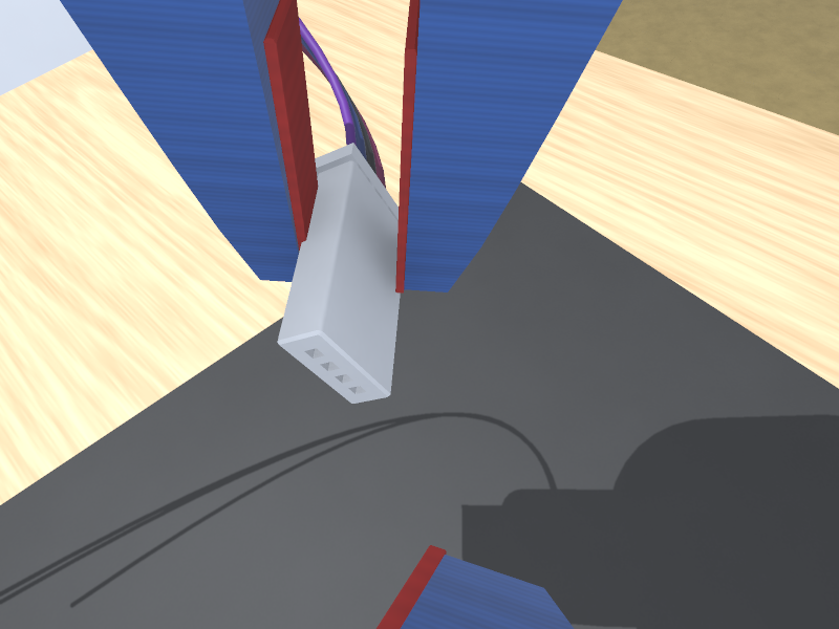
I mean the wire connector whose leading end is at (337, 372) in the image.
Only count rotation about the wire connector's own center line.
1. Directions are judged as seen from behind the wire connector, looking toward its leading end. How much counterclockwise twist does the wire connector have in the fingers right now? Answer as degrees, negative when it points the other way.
-30.1
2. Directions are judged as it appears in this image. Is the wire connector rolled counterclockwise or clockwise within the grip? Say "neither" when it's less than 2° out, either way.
counterclockwise
